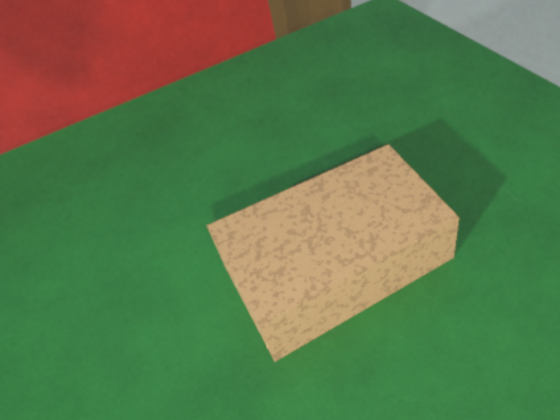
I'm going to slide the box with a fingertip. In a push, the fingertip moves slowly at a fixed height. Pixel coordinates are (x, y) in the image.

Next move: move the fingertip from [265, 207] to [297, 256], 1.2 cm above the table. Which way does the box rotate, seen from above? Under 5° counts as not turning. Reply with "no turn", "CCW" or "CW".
CCW
